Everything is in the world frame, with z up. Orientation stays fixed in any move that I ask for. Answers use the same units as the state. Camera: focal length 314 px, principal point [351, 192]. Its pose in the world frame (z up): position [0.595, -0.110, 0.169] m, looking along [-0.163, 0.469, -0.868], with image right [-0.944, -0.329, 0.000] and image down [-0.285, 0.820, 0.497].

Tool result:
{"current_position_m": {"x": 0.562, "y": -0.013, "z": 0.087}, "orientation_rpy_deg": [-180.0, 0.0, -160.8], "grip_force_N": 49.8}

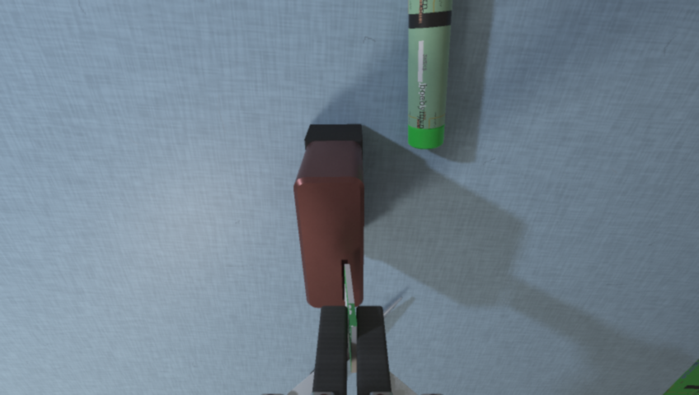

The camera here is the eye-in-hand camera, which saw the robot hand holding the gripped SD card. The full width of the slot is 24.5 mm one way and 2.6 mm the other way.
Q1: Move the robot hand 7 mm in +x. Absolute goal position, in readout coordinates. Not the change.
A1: {"x": 0.569, "y": -0.013, "z": 0.087}
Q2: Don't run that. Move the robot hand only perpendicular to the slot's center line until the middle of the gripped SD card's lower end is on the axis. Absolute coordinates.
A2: {"x": 0.562, "y": -0.011, "z": 0.087}
